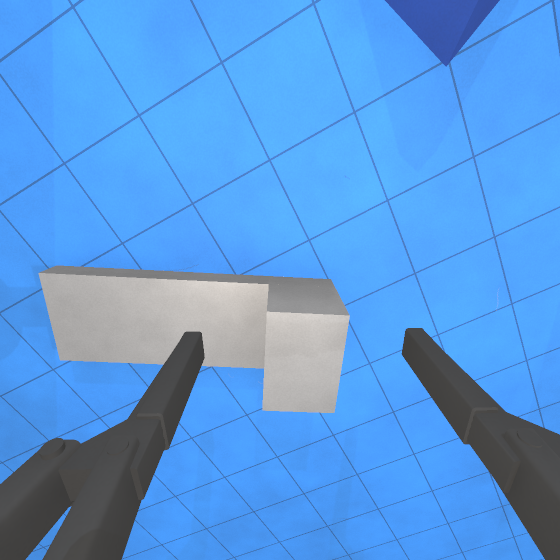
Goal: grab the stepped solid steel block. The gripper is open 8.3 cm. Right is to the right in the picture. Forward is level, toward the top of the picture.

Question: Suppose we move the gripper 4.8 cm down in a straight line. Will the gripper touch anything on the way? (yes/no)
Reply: yes
